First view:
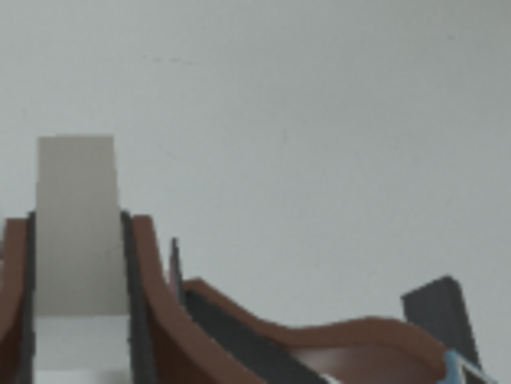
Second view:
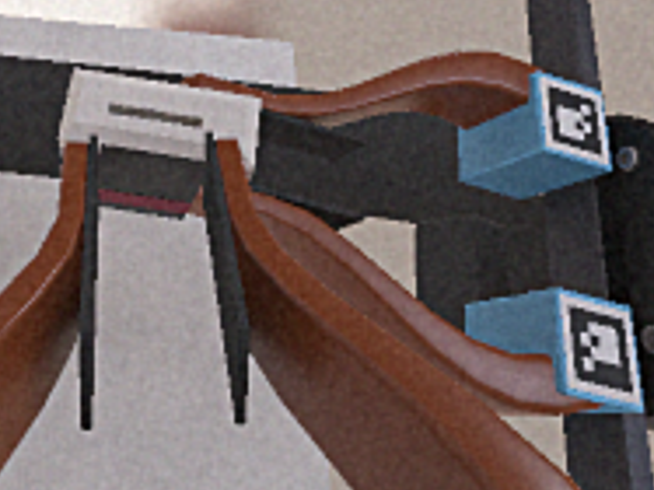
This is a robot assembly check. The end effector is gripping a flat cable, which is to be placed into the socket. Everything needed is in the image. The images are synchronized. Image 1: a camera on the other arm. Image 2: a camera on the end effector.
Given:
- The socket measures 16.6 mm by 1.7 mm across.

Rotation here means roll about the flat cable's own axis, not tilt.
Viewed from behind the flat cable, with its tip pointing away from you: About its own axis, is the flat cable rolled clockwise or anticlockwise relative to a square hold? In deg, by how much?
clockwise, 9°
